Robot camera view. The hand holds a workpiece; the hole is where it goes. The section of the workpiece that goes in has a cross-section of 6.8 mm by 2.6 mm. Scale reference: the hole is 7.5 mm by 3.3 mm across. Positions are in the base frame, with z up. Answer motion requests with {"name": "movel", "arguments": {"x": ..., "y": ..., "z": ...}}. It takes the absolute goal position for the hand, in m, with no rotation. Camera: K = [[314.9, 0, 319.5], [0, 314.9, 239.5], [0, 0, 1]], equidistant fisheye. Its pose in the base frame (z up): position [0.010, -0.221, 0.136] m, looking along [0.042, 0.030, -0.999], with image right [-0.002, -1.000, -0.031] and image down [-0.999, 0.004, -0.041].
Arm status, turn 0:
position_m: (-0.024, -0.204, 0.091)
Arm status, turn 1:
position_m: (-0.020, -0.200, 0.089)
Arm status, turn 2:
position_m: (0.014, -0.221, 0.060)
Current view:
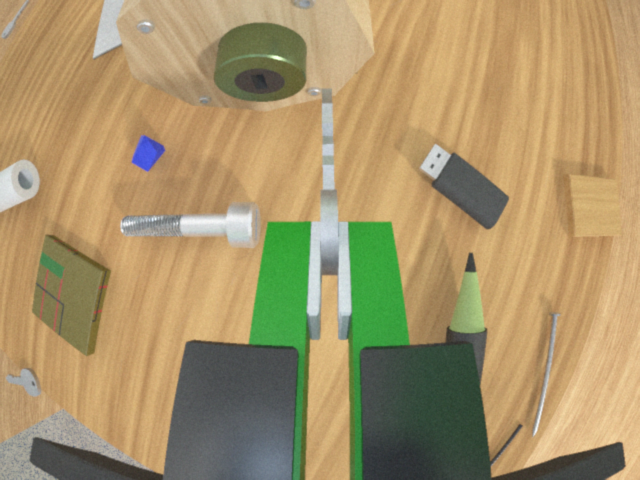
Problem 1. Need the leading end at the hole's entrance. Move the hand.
{"name": "movel", "arguments": {"x": 0.014, "y": -0.204, "z": 0.066}}
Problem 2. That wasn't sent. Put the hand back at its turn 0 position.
{"name": "movel", "arguments": {"x": -0.024, "y": -0.204, "z": 0.091}}
